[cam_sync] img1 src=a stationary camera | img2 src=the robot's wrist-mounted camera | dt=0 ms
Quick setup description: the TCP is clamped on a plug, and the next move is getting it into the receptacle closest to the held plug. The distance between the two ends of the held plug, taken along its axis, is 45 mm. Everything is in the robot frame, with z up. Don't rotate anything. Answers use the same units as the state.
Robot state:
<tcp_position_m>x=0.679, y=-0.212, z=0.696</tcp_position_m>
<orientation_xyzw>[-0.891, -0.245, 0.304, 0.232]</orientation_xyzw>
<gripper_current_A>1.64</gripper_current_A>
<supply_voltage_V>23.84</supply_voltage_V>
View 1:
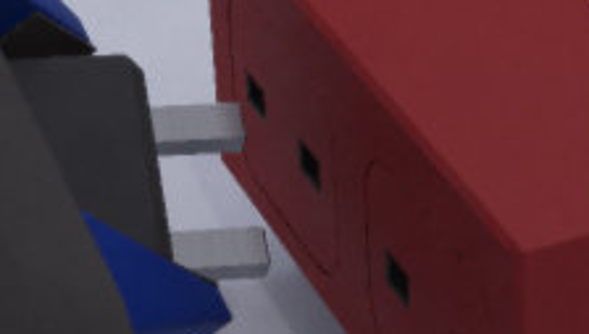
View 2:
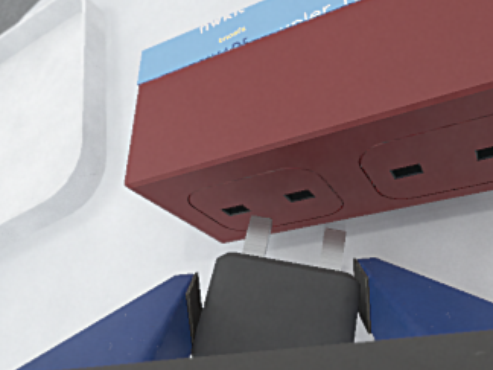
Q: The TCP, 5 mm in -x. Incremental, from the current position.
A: x=-0.005, y=0.000, z=0.000
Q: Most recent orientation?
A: [-0.891, -0.245, 0.304, 0.232]
